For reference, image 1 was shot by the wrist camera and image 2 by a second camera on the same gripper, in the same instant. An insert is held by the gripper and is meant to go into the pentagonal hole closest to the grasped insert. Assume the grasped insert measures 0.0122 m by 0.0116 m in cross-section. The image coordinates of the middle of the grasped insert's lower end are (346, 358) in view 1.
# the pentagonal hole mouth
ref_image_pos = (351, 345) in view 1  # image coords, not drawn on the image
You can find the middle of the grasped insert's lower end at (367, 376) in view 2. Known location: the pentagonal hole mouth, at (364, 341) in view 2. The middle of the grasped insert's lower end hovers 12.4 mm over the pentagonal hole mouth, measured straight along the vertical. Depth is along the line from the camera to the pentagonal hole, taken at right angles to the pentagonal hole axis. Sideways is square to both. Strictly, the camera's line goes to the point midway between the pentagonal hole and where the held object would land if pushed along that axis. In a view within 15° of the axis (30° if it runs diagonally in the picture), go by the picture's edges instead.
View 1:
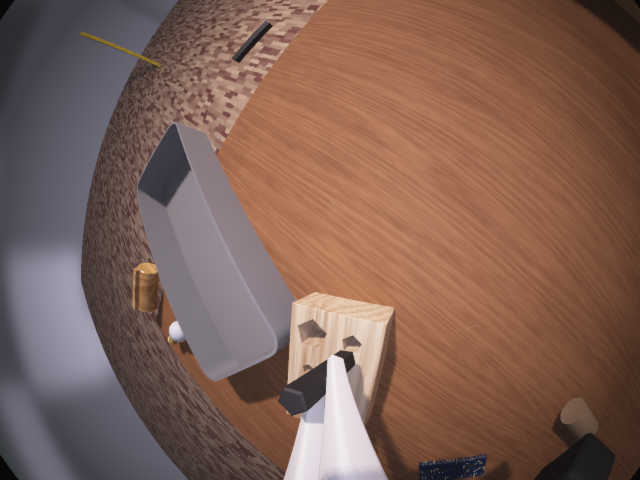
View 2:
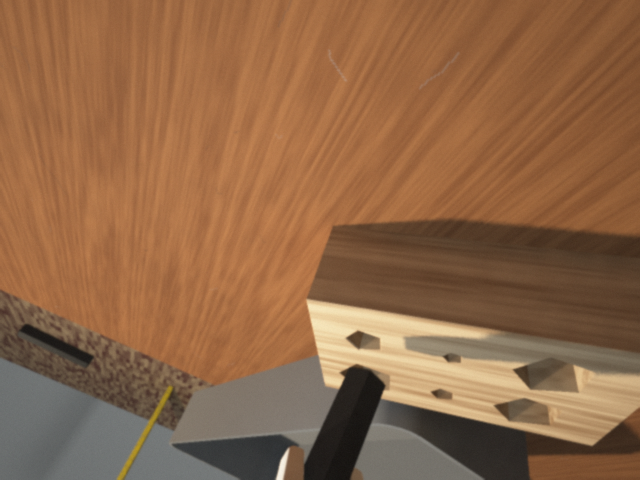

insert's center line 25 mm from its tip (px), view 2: (333, 456)
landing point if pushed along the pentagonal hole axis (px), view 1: (352, 350)
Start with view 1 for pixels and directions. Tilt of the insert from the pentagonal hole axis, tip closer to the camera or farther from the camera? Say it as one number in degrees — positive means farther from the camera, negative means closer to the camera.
10
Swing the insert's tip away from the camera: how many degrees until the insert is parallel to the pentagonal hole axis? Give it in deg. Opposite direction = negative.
-10
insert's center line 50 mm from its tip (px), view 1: (306, 391)
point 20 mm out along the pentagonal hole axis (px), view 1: (339, 359)
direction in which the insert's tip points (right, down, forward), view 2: [0.45, -0.67, 0.60]
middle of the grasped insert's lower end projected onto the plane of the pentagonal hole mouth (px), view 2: (374, 341)
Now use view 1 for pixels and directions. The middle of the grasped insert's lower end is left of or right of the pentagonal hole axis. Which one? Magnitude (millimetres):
right, 2.7 mm
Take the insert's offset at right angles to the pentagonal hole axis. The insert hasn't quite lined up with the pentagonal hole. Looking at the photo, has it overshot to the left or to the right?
It has overshot to the right.
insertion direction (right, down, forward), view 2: [0.27, -0.70, 0.67]
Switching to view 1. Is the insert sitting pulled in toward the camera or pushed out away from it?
Pushed out away from the camera, 2.3 mm.
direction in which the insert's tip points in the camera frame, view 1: [0.39, 0.19, 0.90]
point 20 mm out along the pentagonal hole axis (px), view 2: (352, 399)
